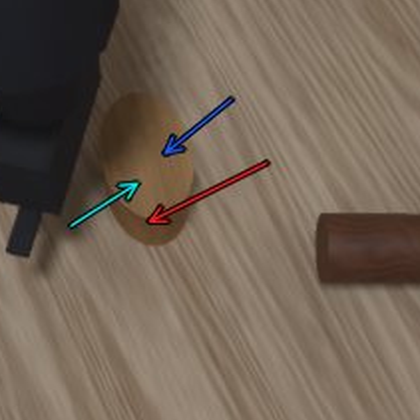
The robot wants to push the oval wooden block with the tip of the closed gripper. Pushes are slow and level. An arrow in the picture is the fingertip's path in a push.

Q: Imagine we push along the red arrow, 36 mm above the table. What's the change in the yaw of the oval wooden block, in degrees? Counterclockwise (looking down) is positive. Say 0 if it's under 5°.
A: -32
